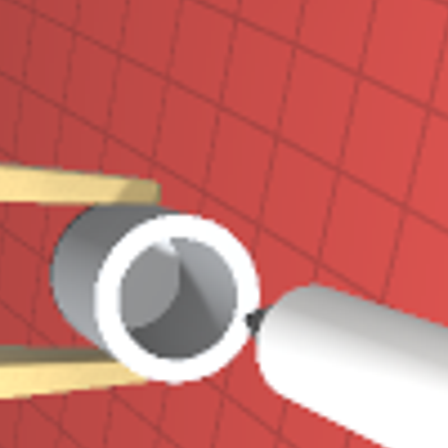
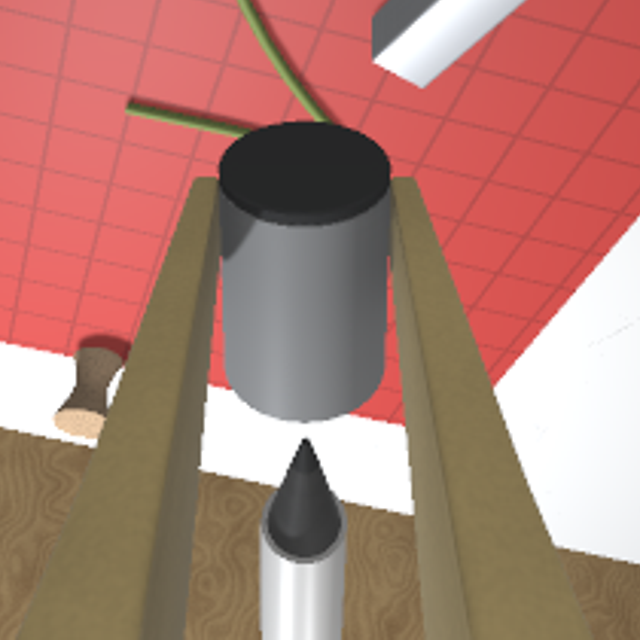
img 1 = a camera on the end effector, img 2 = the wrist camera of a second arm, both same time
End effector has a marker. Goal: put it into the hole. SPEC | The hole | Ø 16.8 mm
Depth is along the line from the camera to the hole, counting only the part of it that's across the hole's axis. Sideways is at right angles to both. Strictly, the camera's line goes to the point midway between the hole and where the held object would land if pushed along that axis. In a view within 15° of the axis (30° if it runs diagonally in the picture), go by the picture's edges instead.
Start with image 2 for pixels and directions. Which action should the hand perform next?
Swing the marker's back end 6 degrees toward the viewer, pivoting on its leading end. Move the marker 3.9 mm toward the viewer. Then guide it straight in.
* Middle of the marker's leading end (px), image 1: (249, 318)
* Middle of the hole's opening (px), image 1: (178, 299)
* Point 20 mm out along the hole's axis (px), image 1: (222, 320)
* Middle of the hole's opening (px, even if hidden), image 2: (304, 358)
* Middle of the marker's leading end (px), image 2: (305, 441)
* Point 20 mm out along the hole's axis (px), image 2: (304, 469)
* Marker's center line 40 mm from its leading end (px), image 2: (302, 611)
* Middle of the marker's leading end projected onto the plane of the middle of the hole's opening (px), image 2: (305, 339)
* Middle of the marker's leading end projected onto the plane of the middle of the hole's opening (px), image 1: (206, 298)
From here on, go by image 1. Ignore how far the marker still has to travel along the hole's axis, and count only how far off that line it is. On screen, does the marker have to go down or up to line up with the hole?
Down
